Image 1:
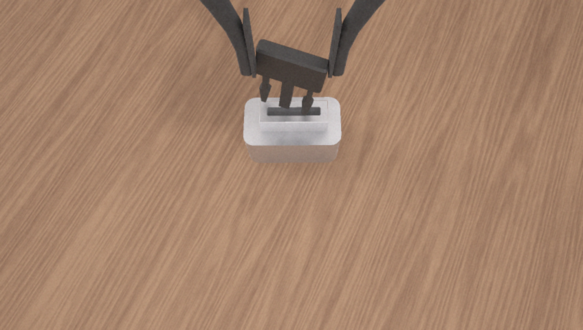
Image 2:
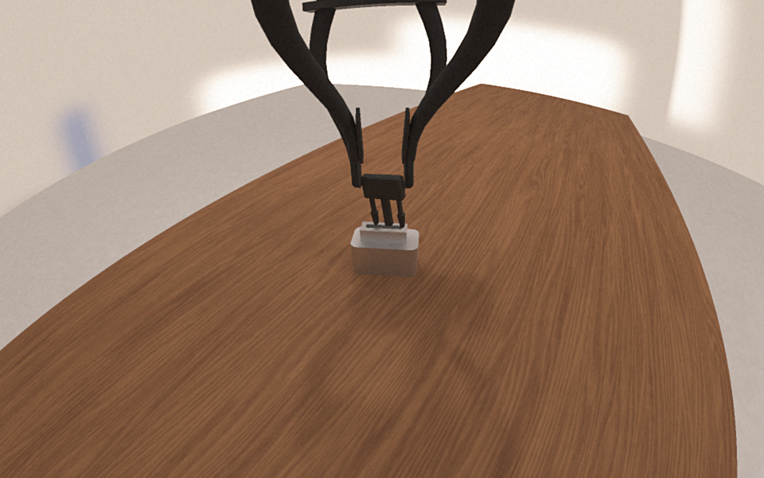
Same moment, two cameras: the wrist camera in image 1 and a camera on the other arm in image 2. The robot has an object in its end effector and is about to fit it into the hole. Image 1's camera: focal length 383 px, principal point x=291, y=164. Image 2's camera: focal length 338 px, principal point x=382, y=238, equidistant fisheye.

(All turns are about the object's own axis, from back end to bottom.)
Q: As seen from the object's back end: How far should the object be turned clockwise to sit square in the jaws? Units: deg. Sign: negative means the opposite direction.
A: -16
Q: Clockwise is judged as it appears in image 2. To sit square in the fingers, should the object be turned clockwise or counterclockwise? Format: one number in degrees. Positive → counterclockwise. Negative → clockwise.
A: 16
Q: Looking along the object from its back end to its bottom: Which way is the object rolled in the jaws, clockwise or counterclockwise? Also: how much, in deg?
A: clockwise, 16°
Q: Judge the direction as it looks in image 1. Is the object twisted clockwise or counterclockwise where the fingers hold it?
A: clockwise
